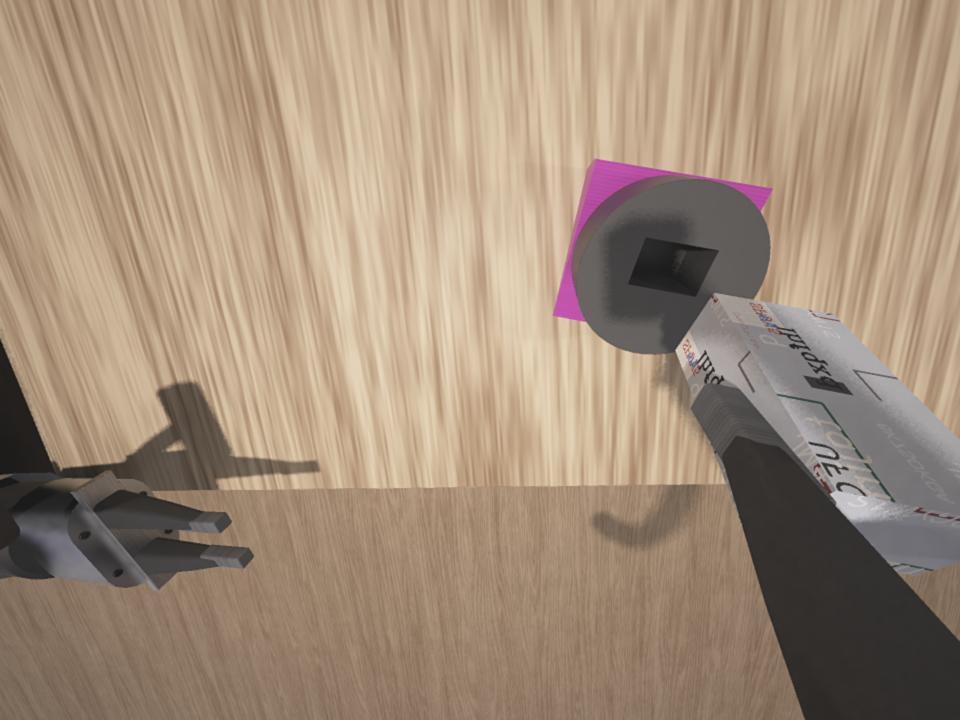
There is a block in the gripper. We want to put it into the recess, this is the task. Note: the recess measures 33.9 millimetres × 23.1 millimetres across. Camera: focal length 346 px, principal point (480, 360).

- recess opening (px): (671, 268)
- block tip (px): (748, 333)
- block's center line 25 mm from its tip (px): (787, 394)
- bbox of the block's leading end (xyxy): [675, 292, 833, 369]
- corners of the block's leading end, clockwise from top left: (714, 292), (833, 314), (777, 369), (675, 350)
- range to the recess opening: 19.6 cm
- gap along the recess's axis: 71.4 mm
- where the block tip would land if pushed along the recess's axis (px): (671, 267)
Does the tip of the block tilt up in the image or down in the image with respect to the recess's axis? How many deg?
11.7° up
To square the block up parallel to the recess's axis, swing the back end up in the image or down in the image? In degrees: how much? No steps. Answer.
11.7° up
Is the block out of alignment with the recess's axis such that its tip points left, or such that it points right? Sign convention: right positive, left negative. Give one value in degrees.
1.5
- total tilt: 11.8°
